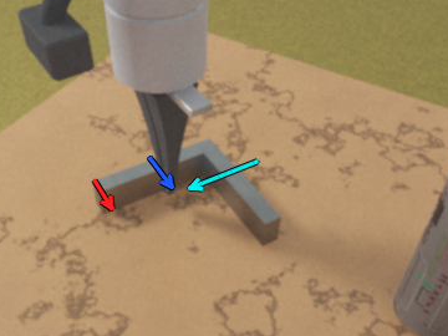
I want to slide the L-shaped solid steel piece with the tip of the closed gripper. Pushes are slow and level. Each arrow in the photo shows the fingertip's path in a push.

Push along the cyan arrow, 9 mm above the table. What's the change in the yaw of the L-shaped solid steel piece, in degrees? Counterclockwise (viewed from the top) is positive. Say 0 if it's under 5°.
0

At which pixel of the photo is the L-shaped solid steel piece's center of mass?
(194, 183)

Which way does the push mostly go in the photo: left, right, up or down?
left
